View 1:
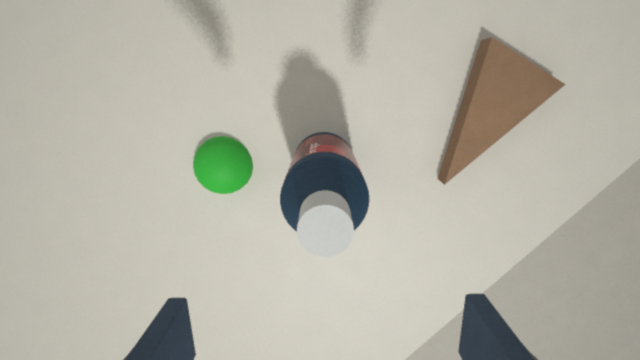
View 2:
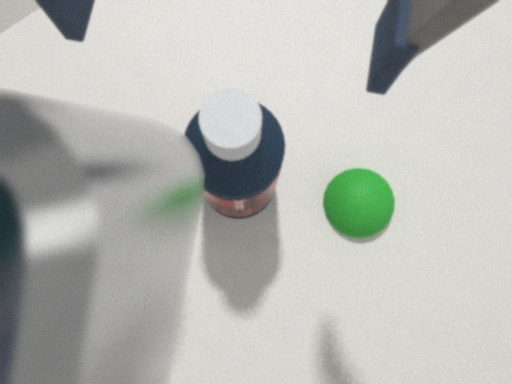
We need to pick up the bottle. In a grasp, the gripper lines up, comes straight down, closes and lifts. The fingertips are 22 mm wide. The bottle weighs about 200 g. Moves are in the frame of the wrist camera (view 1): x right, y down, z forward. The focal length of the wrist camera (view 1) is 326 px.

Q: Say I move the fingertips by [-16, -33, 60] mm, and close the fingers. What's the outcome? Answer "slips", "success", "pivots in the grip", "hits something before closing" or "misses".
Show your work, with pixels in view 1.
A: Open fingertips: [206, 214] and [381, 211]
Their height above the table: 129 mm
Way in: clear.
The fingers overlap it by 16 mm from their tips.
Width at the pads: 30 mm
Once gripped, the pads press on it head-on.
Weight: about 200 g
Center of mass: [324, 181], 4 mm horizontally from the middle of where it's gripped
The pads can hold that.
Answer: success

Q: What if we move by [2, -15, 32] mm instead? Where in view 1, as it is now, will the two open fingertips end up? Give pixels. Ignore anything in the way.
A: [223, 261] and [433, 258]

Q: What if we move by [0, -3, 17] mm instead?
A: [208, 301] and [442, 298]
